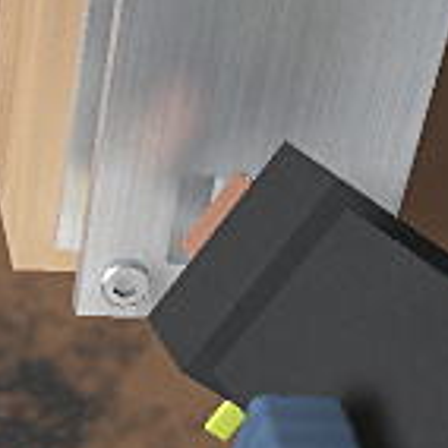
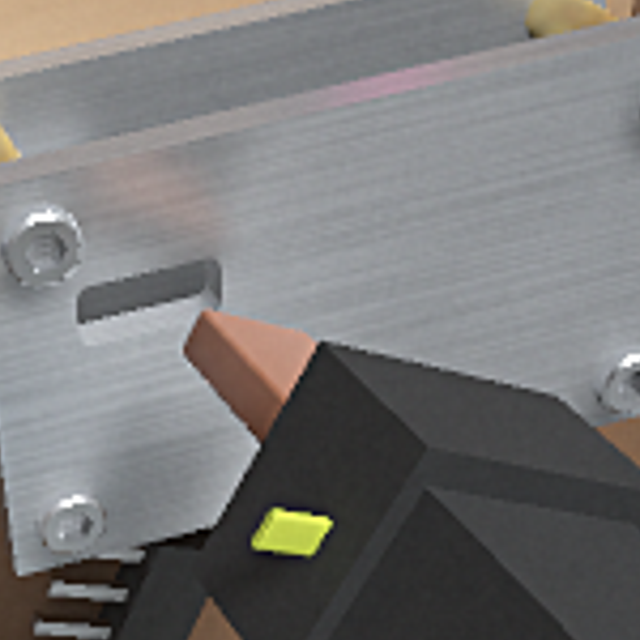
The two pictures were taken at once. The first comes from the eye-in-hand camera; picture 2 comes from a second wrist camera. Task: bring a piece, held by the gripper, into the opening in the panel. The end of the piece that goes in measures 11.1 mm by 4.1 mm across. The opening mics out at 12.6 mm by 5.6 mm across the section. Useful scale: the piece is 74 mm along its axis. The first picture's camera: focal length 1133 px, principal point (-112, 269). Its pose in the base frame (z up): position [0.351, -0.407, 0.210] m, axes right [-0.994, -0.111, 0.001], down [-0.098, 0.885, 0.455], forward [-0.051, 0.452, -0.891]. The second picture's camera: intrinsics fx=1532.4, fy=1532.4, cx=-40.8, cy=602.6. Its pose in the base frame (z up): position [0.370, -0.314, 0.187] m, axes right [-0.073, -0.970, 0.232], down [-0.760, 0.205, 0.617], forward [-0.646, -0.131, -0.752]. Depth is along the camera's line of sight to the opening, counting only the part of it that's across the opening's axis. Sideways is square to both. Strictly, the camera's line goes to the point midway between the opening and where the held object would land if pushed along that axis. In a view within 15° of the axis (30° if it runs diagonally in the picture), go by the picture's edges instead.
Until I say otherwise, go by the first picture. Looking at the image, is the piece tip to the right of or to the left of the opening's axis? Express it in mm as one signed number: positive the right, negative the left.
+3.0
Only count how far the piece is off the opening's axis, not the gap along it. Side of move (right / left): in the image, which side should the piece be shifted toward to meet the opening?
Left
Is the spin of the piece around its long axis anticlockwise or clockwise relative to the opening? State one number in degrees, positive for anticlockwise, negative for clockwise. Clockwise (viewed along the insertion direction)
-30.3
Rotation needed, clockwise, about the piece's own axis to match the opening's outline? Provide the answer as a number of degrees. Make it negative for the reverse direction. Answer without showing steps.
-30.3
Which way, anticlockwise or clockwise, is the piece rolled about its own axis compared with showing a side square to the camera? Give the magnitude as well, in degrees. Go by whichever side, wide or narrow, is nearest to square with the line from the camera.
anticlockwise, 10.0°
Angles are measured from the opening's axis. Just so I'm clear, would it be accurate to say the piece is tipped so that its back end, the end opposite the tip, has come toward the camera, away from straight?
Yes
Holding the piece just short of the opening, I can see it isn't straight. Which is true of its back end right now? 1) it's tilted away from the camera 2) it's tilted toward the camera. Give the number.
2
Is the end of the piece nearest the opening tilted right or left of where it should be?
left
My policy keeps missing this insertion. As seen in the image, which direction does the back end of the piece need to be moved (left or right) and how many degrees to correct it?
Left, 5.6 degrees
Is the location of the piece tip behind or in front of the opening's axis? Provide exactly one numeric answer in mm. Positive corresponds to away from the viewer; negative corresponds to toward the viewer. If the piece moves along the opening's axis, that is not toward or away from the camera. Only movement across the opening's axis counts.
-3.8
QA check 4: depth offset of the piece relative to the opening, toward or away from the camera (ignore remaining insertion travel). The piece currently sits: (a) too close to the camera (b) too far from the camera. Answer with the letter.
a
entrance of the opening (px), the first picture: (194, 221)
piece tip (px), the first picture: (220, 215)
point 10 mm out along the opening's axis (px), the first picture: (215, 256)
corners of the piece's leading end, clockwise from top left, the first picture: (236, 170), (261, 187), (205, 258), (180, 242)
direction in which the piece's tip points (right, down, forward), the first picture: [-0.05, -0.36, 0.93]
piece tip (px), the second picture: (244, 341)
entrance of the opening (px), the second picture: (149, 302)
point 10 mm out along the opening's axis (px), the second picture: (191, 362)
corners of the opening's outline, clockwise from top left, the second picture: (74, 290), (220, 254), (222, 314), (80, 348)
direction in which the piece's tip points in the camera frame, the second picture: [-0.33, -0.62, 0.71]
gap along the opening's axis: 8.9 mm
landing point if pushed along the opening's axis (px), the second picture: (204, 289)
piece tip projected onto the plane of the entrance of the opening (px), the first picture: (202, 186)
